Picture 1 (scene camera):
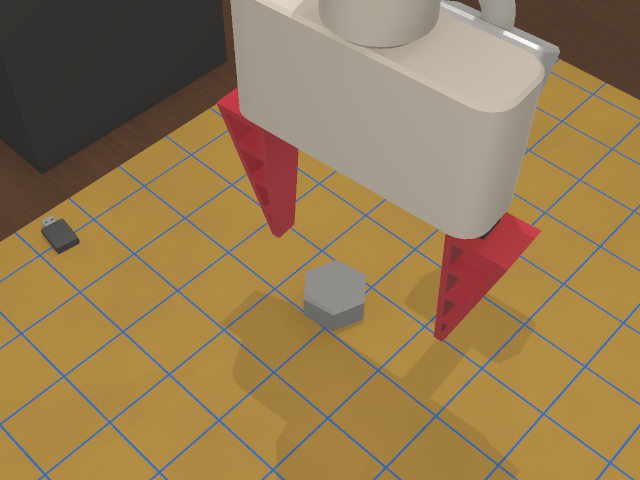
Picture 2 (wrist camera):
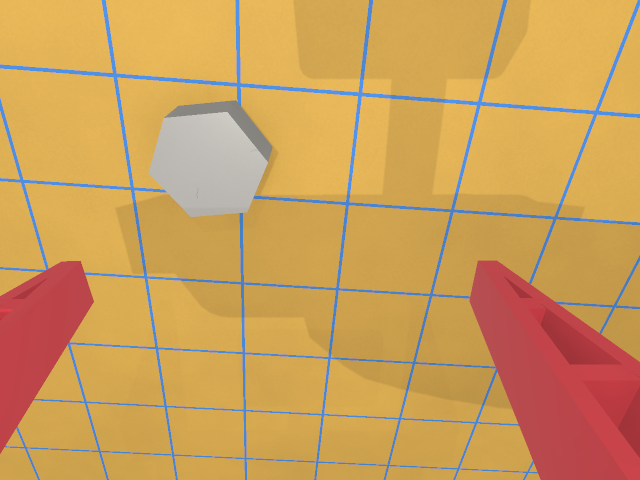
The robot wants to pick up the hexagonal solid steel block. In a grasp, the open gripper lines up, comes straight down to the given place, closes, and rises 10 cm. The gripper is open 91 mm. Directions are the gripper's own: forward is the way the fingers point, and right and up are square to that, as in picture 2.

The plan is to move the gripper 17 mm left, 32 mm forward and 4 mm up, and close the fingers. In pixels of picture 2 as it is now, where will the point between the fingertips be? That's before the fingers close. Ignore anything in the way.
(231, 206)

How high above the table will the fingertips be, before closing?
23 mm

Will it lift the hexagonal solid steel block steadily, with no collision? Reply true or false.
false

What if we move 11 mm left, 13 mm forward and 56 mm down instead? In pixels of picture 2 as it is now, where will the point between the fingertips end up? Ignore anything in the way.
(259, 398)

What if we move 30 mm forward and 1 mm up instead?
(288, 219)
